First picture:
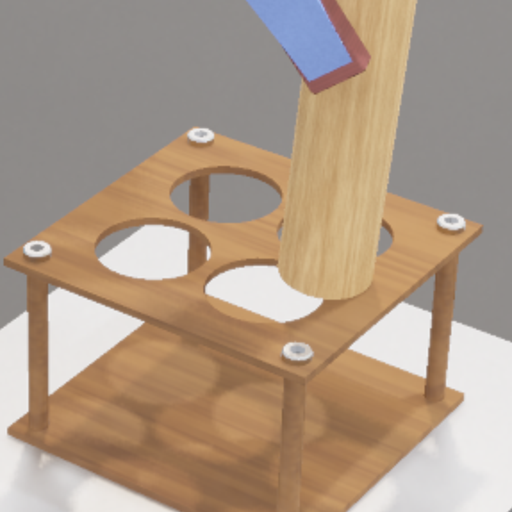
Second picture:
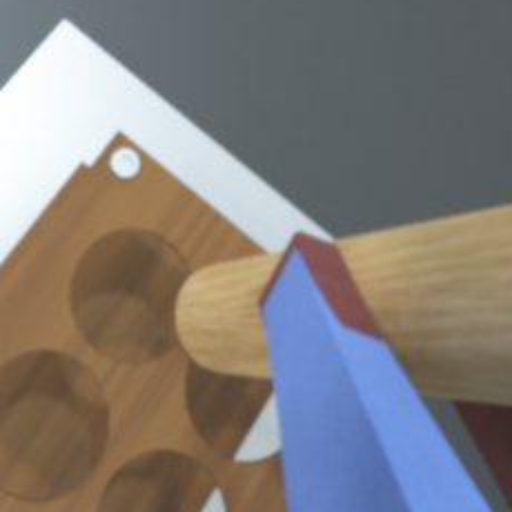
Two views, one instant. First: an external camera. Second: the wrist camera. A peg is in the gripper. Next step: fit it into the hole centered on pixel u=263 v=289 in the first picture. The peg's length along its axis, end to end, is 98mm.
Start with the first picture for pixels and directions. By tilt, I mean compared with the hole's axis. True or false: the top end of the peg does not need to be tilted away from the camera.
False
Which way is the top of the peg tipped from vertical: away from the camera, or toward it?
toward
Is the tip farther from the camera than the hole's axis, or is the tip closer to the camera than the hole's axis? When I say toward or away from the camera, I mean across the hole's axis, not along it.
farther
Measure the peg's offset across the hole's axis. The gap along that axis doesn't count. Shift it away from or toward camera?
Toward
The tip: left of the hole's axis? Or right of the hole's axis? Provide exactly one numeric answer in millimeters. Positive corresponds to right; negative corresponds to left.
13.5
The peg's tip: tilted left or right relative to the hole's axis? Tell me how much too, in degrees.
left, 4°
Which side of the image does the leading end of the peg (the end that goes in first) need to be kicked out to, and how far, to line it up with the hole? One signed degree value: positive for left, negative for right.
-4°
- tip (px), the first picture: (325, 271)
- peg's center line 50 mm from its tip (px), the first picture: (352, 82)
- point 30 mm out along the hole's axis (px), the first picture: (269, 174)
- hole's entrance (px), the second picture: (247, 390)
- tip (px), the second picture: (223, 317)
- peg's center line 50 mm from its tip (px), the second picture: (352, 311)
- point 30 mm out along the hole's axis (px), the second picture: (310, 411)
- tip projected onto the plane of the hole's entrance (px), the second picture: (221, 317)
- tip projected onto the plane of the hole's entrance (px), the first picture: (324, 277)
